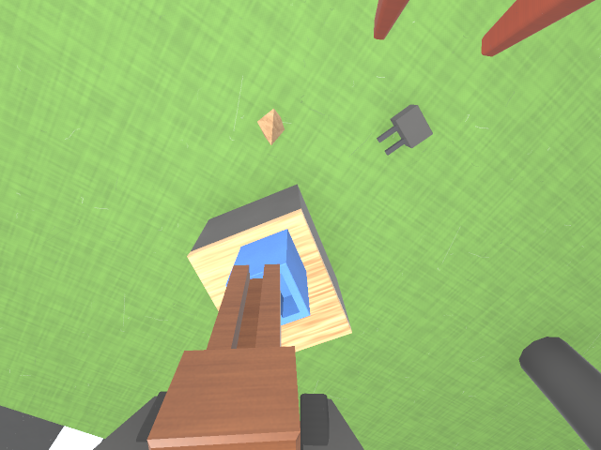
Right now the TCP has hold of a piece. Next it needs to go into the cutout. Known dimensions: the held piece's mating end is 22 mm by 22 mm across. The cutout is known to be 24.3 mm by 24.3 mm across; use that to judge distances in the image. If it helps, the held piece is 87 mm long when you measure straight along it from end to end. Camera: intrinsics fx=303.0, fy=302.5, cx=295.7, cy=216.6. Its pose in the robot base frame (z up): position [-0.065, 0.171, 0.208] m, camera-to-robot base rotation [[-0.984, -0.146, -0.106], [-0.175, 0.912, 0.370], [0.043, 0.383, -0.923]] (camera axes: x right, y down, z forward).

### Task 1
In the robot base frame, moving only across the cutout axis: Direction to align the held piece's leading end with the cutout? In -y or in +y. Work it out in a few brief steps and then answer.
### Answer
Move right ≈ 6.6 mm, along [-1.00, 0.00, 0.04]
Move away from the camera ≈ 9.6 mm, along [0.00, 1.00, 0.07]
y: 6.6 × 0.0 + 9.6 × 1.0 = 9.6 mm
Answer: +y
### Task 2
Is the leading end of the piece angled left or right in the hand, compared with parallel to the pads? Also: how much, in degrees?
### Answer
left, 4 degrees
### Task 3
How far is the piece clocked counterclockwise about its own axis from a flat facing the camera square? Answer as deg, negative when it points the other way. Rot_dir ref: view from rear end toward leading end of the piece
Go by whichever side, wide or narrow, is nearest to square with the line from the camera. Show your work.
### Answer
Across its leading end, its midline runs from (235, 285) to (280, 284)
Square to the camera, that would run from (235, 282) to (280, 287)
So it's rolled about 9° counterclockwise
Answer: 9
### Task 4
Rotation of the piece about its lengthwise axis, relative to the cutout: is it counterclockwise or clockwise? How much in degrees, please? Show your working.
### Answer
Across its leading end, its midline runs from (235, 285) to (280, 284)
Matched to the cutout, that would run from (237, 293) to (278, 277)
So it's rolled about 22° clockwise
Answer: clockwise, 22 degrees
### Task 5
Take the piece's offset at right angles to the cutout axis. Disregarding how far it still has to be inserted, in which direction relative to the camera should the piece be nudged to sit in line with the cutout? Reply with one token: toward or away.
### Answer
away
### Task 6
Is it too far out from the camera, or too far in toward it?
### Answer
Too far in toward the camera, 9.6 mm.
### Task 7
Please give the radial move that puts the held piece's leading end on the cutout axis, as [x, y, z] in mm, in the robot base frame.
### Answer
[-6.6, 9.5, 0.9]
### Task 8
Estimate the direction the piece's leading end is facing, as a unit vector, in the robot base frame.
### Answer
[-0.01, 0.09, -1.00]
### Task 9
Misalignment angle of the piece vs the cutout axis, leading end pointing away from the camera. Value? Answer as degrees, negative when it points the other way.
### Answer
1
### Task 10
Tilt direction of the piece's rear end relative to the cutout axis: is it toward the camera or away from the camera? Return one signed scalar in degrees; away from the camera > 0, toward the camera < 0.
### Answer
-1
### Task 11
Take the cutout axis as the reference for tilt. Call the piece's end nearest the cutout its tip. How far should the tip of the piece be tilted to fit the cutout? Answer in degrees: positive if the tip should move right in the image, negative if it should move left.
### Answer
+2°
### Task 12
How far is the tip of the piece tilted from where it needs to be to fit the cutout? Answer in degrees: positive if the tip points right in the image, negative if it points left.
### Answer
-2°
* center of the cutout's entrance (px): (268, 301)
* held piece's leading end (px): (257, 285)
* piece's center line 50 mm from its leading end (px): (247, 362)
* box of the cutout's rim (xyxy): [238, 274, 298, 326]
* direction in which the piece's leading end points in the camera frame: [-0.05, -0.30, 0.95]
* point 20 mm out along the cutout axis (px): (265, 327)
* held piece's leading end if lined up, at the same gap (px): (268, 303)
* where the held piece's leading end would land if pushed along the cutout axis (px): (258, 282)
